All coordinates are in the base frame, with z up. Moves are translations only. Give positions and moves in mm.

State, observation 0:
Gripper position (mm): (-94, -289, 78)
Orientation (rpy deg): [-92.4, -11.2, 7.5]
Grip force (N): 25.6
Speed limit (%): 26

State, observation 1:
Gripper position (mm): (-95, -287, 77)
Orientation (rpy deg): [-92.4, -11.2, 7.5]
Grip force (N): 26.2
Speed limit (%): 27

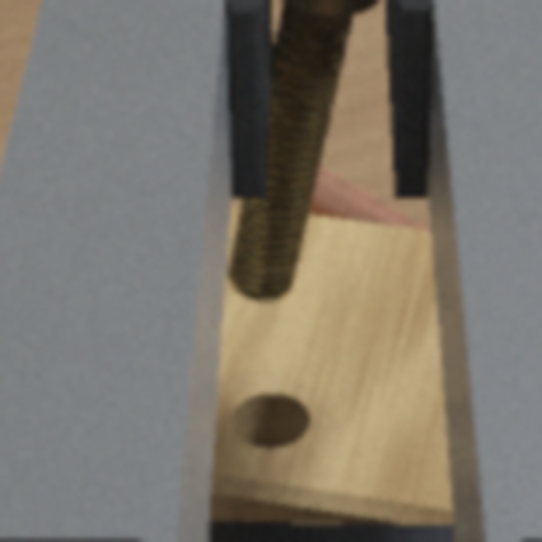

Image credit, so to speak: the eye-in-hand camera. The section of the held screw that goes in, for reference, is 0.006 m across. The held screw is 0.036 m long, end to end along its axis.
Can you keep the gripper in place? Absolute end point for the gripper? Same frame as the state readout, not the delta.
(-95, -287, 77)
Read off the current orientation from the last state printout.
[-92.4, -11.2, 7.5]
